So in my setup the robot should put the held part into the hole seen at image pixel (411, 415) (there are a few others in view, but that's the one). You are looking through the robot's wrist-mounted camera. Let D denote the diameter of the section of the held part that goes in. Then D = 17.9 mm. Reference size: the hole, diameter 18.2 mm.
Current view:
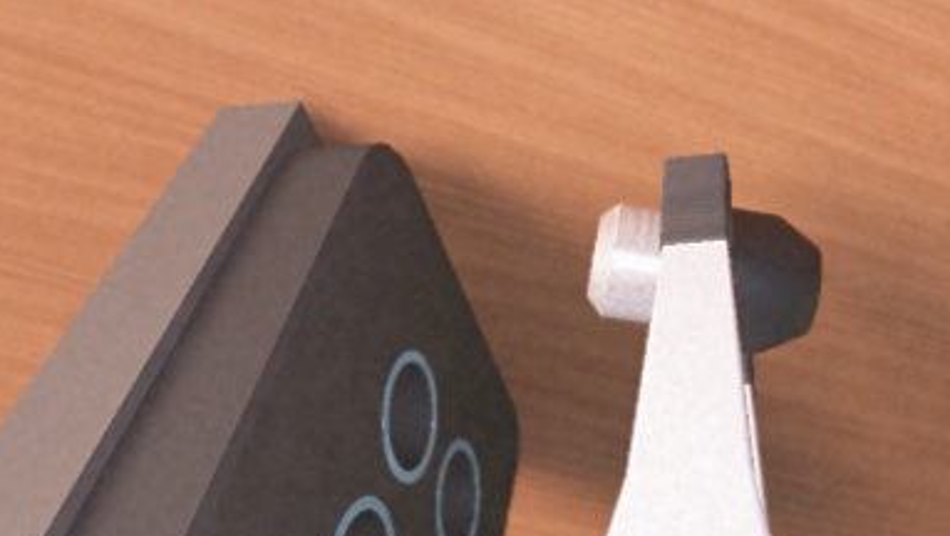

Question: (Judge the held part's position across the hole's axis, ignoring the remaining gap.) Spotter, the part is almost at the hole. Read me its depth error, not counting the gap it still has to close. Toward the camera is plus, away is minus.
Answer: +15 mm

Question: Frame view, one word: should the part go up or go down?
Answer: down

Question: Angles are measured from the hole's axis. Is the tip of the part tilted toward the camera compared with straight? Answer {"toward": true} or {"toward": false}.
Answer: {"toward": true}

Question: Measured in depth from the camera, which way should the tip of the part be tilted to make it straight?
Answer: Away from the camera

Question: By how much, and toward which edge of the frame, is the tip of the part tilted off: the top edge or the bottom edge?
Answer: 12° toward the top edge

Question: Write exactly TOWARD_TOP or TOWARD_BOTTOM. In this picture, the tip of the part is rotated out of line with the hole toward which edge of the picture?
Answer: TOWARD_TOP
